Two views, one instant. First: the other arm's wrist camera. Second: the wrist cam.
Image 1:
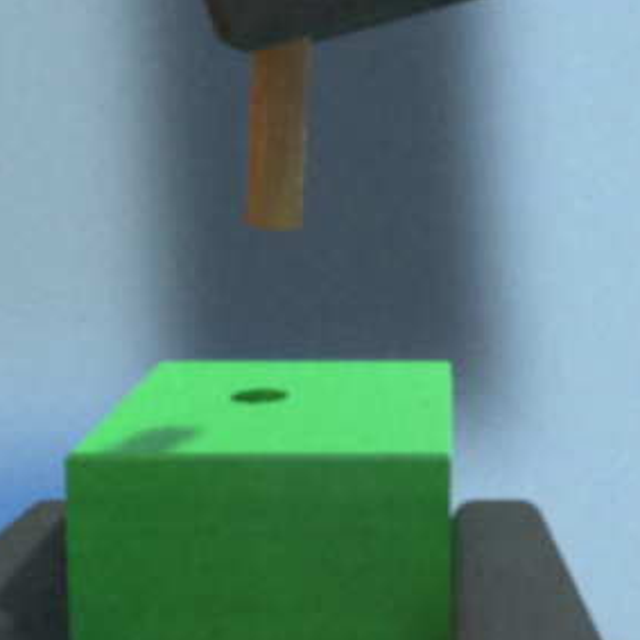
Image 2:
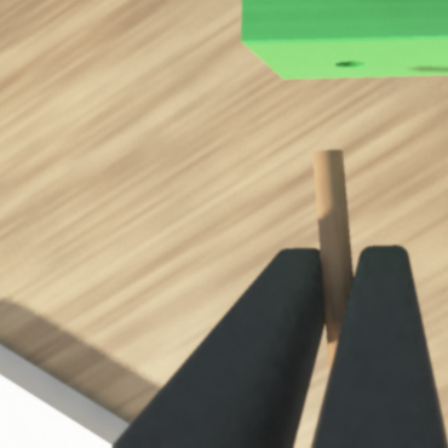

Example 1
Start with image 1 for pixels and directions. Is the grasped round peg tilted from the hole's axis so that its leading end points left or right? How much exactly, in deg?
Left, 3.4 degrees

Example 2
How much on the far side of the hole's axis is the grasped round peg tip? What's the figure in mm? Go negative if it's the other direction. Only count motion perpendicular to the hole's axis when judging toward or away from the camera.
+3.0

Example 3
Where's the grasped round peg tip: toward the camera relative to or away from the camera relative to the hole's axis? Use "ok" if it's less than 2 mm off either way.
Away

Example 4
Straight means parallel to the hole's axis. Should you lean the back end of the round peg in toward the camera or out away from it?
away

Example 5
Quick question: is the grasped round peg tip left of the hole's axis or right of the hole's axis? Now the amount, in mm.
Right, 1.3 mm
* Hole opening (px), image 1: (258, 395)
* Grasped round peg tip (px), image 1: (273, 224)
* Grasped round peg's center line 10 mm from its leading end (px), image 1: (279, 92)
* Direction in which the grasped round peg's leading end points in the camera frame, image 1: [-0.07, 0.98, 0.21]
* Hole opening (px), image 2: (351, 64)
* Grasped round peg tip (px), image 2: (327, 152)
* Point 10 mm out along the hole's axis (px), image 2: (351, 135)
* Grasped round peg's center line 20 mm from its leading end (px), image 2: (340, 303)
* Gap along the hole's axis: 12.4 mm
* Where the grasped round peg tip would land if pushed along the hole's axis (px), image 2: (327, 64)
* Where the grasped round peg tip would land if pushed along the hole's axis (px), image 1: (275, 385)

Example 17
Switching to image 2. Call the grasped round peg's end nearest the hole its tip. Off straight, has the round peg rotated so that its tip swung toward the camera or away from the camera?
Away from the camera

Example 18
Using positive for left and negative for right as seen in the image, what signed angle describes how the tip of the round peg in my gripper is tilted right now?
4.4°

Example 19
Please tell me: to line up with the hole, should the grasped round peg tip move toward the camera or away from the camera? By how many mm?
Away, 0.5 mm
